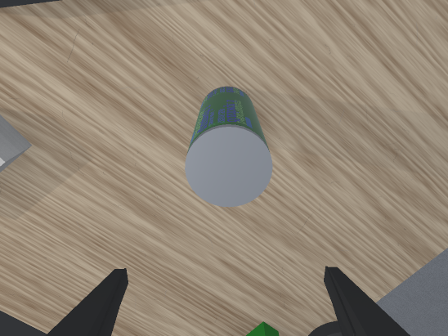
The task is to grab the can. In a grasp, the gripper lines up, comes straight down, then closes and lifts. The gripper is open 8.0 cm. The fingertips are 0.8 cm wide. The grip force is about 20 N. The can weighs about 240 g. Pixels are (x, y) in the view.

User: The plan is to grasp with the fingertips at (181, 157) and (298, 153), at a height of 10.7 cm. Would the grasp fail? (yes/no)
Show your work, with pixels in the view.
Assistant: Way in: clear.
The fingers overlap it by 2.7 cm from their tips.
Width at the pads: 5.4 cm
Once gripped, the pads press on it head-on.
Weight: about 240 g
Center of mass: (227, 134), 0.2 cm horizontally from the middle of where it's gripped
The pads can hold that.
Answer: no
